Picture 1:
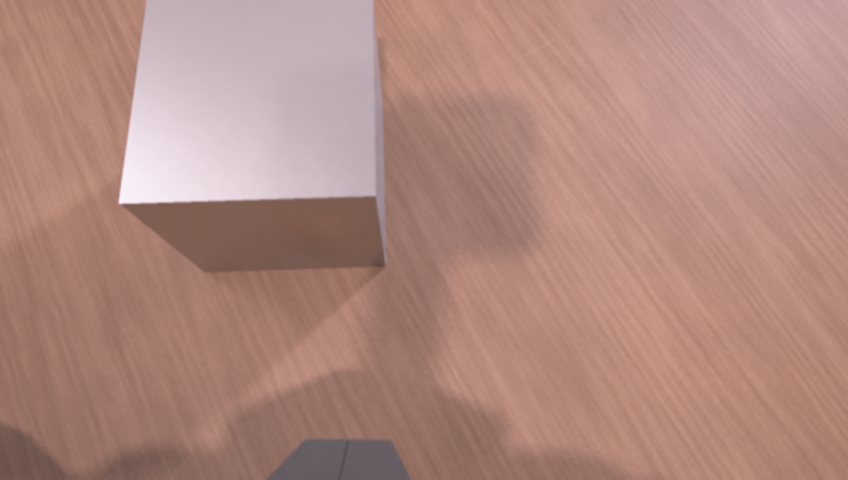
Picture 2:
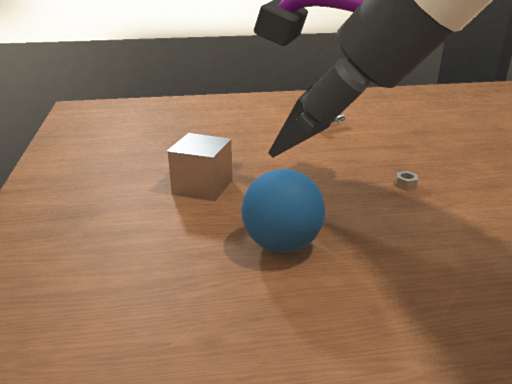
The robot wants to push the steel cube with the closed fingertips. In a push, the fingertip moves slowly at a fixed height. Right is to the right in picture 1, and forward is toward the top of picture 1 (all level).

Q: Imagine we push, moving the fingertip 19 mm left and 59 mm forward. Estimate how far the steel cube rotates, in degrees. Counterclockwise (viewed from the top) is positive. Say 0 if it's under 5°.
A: 0

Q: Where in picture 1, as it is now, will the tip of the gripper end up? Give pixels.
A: (262, 129)
